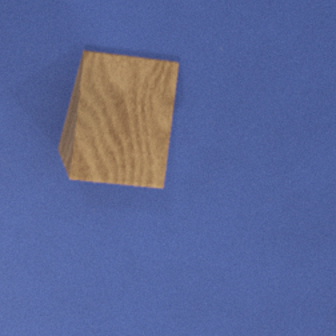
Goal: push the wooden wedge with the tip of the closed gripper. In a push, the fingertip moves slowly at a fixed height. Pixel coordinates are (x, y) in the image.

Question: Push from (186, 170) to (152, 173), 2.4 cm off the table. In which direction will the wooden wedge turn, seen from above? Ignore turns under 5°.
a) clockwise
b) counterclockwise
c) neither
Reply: a
